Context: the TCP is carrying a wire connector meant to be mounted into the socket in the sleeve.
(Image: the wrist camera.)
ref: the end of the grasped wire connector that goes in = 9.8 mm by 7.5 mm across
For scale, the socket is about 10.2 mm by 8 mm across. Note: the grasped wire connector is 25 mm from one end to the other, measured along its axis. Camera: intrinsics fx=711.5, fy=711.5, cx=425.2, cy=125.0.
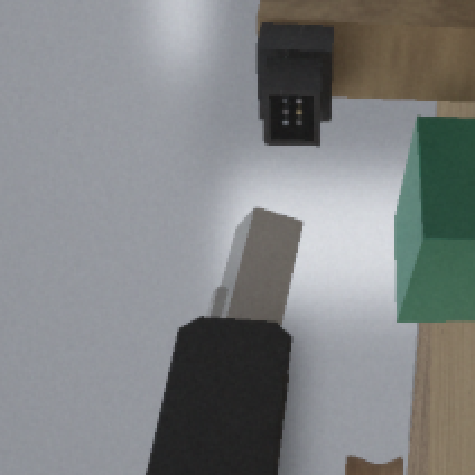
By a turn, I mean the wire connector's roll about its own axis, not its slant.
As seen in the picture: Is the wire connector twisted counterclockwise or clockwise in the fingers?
Clockwise

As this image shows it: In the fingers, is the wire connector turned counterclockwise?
No
